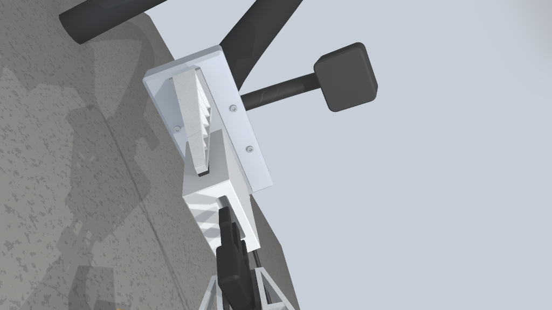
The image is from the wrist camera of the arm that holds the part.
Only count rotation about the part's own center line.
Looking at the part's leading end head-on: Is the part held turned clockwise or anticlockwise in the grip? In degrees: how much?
15° clockwise
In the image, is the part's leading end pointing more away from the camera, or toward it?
Away
